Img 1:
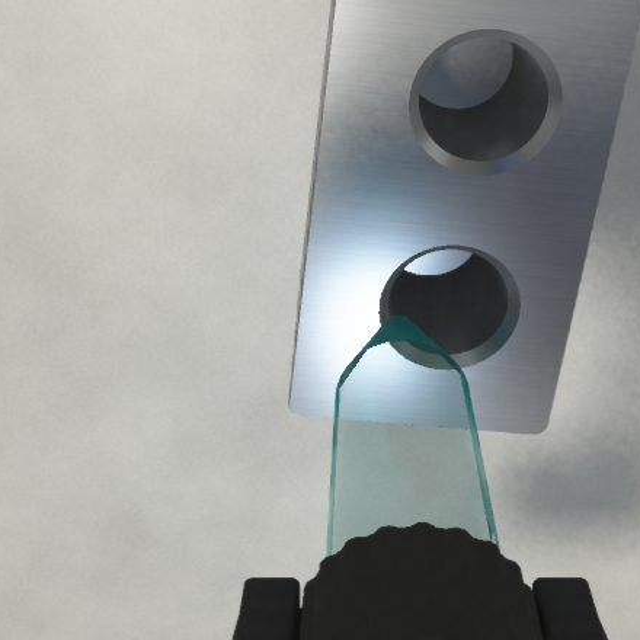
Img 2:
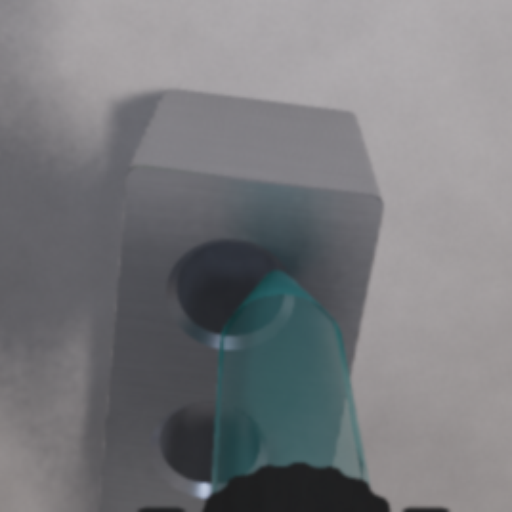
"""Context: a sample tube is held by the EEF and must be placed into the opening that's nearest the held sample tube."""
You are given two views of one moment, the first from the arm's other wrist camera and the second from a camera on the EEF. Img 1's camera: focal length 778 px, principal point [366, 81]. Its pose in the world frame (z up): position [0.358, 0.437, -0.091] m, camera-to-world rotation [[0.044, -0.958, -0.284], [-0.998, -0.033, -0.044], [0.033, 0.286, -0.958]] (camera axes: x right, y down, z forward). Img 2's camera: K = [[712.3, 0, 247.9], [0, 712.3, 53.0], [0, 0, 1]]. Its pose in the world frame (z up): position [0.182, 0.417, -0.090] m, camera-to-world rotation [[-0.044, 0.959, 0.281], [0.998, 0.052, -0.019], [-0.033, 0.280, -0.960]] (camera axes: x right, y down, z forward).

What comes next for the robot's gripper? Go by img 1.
Move the sample tube 10.5 mm to the right and 2.0 mm nearer to the camera. Then guide it straight in.
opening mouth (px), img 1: [449, 309]
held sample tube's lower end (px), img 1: [397, 327]
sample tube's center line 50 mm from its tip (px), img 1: [412, 550]
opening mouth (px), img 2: [230, 295]
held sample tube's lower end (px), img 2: [277, 282]
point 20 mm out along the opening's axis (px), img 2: [224, 360]
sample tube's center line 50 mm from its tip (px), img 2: [290, 487]
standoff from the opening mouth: 0.2 mm
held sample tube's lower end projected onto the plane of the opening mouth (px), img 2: [277, 281]
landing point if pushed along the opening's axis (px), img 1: [397, 327]
